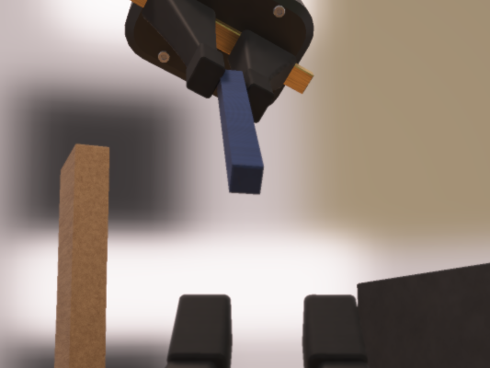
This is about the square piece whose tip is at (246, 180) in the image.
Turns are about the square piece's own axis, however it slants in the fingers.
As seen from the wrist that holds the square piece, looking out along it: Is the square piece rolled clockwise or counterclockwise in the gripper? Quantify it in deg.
Clockwise, 23°

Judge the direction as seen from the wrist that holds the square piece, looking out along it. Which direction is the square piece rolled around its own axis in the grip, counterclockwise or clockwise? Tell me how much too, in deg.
Clockwise, 23°

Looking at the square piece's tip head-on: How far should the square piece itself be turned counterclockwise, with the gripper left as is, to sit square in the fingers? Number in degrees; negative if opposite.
-23
